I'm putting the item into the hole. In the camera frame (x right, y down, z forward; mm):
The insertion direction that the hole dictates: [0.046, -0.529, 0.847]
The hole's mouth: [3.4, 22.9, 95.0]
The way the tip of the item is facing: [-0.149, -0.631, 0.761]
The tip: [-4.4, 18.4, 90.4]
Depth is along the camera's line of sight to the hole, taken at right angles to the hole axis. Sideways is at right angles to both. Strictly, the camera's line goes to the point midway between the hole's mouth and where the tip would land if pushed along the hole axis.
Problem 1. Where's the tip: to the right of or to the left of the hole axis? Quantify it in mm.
8.0 mm left
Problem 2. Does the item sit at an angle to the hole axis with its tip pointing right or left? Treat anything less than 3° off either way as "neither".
Left
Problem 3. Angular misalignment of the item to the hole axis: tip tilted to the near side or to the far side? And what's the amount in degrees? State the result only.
7° to the near side
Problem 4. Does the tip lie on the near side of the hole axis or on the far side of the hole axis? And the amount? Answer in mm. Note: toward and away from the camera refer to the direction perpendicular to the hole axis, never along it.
5.8 mm to the near side
